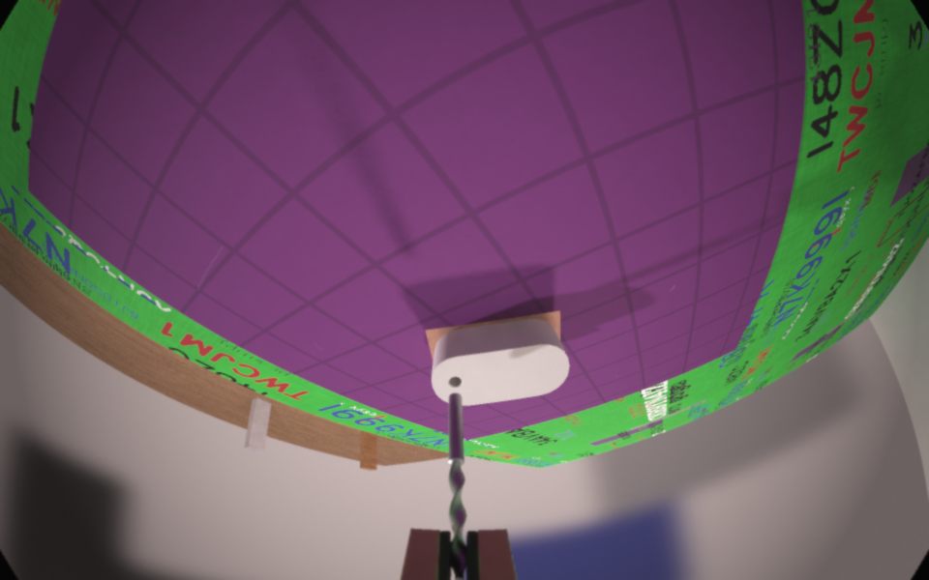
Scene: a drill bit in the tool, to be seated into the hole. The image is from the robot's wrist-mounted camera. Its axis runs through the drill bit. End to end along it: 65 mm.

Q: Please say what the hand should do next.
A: Tilt the drill bit's back end 2° towards the camera, pivoting on its leading end. Move the drill bit 1.6 mm away from the camera. Then guide it straight in.
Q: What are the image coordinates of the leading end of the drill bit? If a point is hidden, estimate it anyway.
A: (455, 396)
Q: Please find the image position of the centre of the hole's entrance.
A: (455, 382)
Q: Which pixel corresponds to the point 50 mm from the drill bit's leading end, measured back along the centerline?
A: (458, 527)
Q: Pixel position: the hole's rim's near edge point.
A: (455, 377)
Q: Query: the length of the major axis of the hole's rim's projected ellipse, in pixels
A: 13 px
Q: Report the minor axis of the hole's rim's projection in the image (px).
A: 10 px
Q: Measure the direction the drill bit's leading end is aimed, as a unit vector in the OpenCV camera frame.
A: [-0.03, -0.44, 0.90]
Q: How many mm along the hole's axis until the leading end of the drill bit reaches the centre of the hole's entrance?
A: 10.0 mm
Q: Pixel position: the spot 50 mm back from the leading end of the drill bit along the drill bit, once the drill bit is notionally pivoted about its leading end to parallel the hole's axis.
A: (452, 524)
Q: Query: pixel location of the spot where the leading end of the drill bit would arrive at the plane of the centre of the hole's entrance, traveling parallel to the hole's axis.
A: (455, 379)
